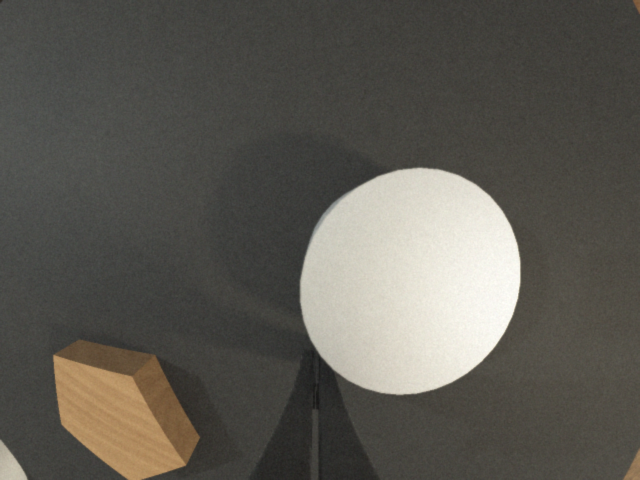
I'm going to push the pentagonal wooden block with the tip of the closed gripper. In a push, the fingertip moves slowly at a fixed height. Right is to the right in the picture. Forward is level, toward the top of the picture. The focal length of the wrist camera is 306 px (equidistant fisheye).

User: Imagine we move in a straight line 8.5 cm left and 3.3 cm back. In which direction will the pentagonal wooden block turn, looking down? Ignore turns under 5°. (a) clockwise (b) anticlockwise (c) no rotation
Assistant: c
